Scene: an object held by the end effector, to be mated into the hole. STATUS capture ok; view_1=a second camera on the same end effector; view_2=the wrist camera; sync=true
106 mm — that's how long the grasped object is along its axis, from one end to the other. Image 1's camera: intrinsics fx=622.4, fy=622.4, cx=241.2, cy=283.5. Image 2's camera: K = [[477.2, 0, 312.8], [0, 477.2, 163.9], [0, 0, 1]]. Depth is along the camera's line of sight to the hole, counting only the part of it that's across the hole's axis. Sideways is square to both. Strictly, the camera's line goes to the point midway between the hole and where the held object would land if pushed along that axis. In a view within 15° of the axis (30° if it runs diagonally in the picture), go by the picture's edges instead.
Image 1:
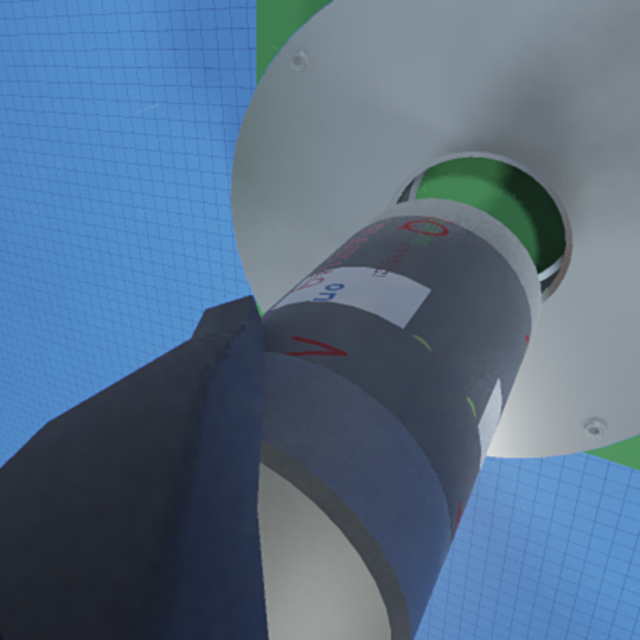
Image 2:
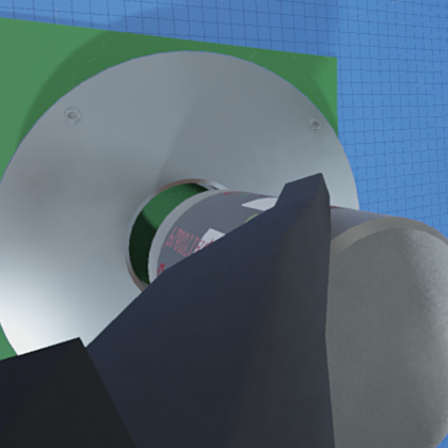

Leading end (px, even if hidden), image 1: [438, 288]
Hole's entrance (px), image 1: [470, 241]
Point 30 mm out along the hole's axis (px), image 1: [444, 278]
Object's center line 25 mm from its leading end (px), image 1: [408, 329]
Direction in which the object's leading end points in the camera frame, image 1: [0.53, -0.41, 0.74]
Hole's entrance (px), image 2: [193, 243]
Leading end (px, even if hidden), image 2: [218, 257]
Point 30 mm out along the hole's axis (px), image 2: [214, 254]
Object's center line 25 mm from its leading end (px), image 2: [242, 270]
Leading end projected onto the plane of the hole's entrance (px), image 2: [192, 243]
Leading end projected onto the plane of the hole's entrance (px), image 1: [471, 241]
